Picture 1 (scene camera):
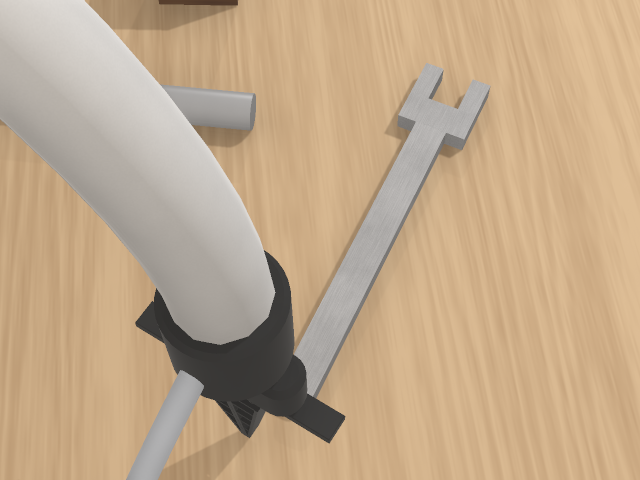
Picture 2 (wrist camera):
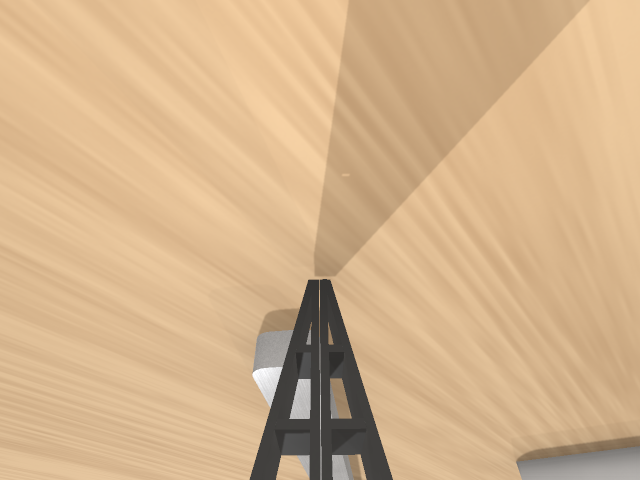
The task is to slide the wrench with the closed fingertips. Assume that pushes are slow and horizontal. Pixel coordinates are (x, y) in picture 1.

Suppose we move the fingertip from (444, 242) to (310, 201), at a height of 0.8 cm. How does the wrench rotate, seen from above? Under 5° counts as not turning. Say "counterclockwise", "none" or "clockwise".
clockwise
